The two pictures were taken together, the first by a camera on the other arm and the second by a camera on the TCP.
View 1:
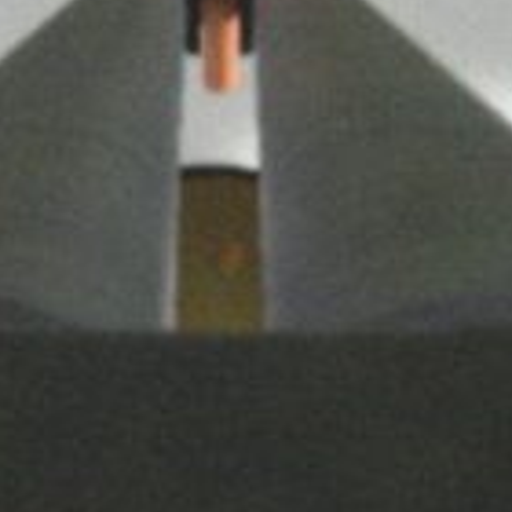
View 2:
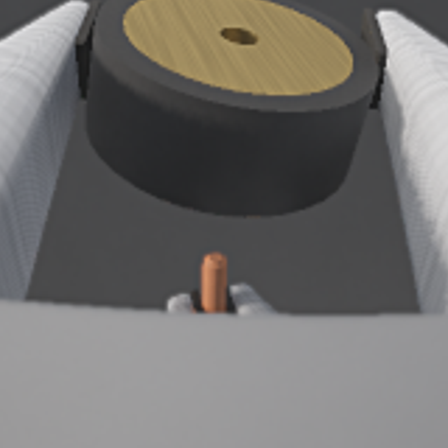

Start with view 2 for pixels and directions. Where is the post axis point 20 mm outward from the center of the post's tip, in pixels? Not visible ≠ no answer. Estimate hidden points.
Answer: (217, 172)

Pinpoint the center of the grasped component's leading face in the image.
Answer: (218, 135)

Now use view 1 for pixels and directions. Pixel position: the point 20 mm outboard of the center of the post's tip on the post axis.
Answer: (219, 180)

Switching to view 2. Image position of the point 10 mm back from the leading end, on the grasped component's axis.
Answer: (230, 81)

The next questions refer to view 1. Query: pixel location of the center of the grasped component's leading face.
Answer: (230, 257)

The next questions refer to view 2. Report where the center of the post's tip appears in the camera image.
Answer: (215, 257)

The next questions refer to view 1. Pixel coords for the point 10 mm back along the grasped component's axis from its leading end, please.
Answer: (220, 293)

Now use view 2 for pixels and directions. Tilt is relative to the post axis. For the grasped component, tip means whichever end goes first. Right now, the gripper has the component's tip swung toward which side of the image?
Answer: Left

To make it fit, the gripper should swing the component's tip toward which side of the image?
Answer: Right

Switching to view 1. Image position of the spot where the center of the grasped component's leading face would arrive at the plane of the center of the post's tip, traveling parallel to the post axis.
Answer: (232, 119)

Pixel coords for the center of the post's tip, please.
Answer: (219, 87)

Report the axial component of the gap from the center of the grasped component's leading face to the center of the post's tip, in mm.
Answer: 31.8

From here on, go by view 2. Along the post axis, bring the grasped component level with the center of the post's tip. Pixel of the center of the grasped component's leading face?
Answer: (215, 279)

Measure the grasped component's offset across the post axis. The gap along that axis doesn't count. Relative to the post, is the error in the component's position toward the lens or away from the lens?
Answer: Toward the lens

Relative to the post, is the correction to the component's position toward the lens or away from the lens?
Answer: Away from the lens

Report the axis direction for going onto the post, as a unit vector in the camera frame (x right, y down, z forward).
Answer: [-0.02, 0.88, 0.47]
